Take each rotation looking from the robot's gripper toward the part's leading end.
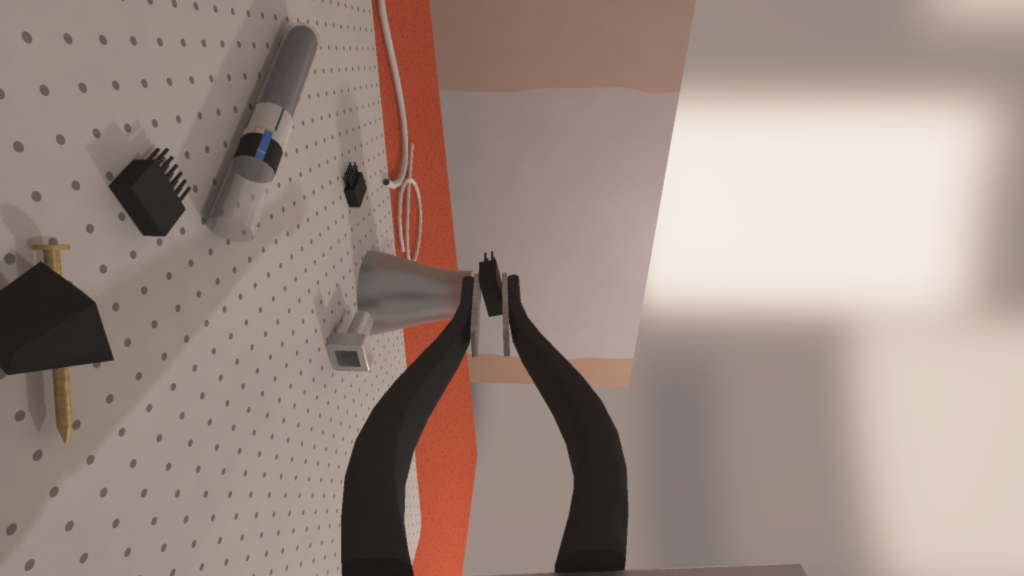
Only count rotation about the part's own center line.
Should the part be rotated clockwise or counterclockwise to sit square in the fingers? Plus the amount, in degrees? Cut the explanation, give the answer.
10.0° clockwise
